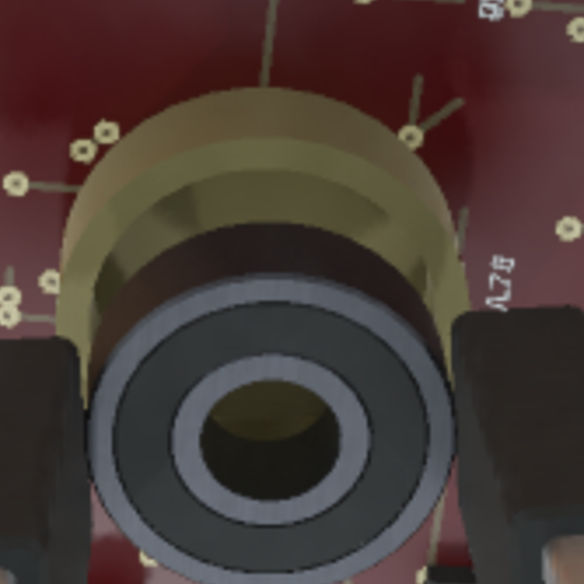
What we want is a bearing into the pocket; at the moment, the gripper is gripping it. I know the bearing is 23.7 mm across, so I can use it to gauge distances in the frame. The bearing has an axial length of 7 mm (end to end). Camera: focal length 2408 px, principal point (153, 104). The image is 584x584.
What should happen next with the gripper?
It's lined up and straight, so slide it straight in.
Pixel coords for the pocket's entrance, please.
(262, 326)
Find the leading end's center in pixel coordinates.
(266, 382)
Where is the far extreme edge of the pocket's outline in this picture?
(272, 474)
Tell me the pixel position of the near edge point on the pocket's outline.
(252, 169)
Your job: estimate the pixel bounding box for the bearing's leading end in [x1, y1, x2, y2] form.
[87, 221, 445, 533]
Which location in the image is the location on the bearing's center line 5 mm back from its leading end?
(269, 421)
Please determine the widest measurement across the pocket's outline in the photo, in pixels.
348 px
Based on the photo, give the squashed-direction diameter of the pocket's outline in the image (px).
304 px
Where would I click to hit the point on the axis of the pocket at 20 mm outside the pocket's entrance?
(273, 484)
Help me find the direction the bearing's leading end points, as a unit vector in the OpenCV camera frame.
[0.00, -0.40, 0.92]
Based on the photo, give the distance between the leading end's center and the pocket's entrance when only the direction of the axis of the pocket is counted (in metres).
0.0075 m
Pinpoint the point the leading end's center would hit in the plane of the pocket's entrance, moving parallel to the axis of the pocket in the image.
(262, 326)
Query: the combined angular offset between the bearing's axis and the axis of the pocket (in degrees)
0 deg
